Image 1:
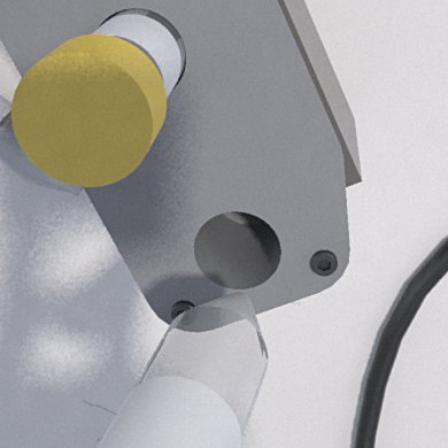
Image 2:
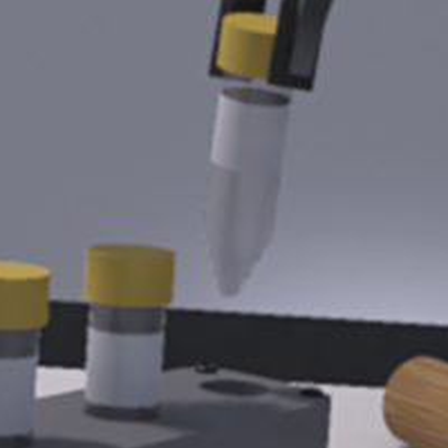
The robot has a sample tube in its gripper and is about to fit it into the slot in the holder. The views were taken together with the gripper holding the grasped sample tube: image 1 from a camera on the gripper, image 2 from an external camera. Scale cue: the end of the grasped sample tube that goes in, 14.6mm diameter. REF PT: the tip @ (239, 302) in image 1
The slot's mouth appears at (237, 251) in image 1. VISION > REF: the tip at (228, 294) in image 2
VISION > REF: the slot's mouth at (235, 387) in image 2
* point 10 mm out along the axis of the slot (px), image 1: (231, 280)
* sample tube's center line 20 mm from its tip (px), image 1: (201, 384)
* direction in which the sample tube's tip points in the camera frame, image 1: [0.20, -0.33, 0.92]
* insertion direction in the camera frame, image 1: [0.05, -0.35, 0.94]
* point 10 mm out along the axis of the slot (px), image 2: (238, 340)
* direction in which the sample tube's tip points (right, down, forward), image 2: [-0.13, 0.96, 0.24]
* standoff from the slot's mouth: 19 mm
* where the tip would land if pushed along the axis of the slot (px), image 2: (221, 385)
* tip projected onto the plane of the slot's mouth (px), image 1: (250, 241)
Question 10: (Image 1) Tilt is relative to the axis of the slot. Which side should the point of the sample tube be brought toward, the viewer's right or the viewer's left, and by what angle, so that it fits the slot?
The viewer's left, 9°
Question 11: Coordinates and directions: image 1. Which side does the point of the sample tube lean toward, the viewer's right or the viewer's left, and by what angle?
The viewer's right, 9°
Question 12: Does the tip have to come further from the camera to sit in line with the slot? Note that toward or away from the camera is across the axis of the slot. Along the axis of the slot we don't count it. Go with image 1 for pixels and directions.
yes
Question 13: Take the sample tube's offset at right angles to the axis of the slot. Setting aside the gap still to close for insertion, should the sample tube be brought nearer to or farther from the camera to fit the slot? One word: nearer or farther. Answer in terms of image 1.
farther
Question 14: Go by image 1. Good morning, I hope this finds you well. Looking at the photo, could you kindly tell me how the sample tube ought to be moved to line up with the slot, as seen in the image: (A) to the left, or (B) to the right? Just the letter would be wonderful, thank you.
A
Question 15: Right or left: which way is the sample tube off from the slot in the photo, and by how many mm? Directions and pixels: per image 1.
Right, 2 mm
